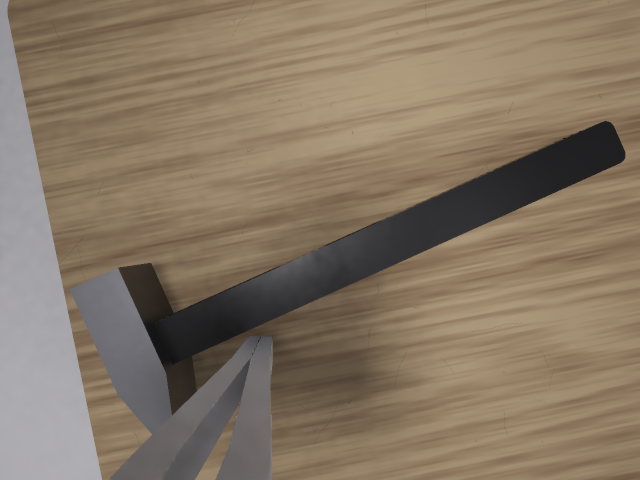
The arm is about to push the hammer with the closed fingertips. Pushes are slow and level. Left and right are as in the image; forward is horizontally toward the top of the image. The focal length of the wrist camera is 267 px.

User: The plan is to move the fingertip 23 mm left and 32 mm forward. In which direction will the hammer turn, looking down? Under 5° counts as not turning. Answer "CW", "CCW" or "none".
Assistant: CCW

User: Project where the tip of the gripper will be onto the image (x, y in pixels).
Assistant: (215, 282)

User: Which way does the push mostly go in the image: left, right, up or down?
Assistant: up

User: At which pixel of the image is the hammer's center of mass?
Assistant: (180, 328)
